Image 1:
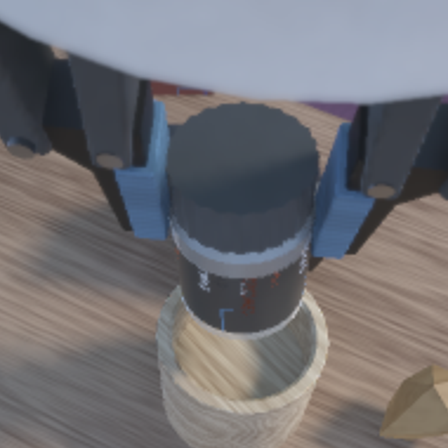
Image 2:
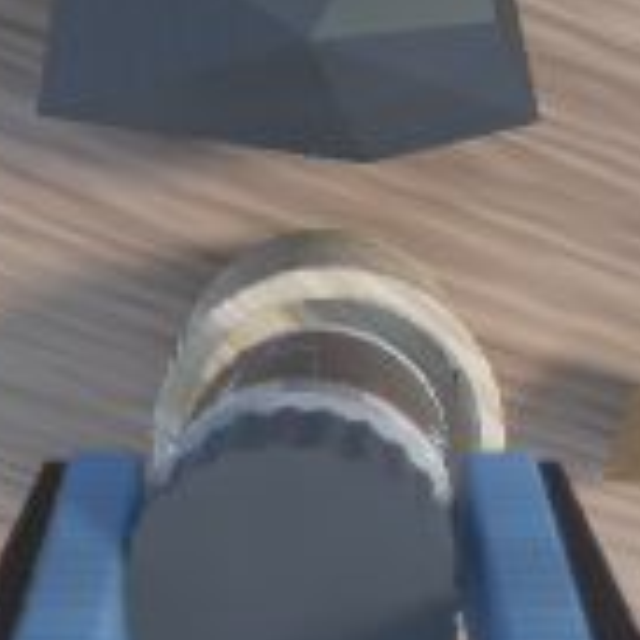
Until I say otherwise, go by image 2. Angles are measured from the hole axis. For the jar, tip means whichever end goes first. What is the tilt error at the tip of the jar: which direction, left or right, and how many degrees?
Right, 4.2°
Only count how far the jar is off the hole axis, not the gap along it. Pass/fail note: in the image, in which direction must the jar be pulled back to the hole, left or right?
Right
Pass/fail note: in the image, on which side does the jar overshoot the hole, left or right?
Left
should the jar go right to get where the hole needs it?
yes
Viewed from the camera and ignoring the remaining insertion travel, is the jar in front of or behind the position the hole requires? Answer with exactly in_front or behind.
in_front
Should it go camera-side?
No.
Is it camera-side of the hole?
Yes.
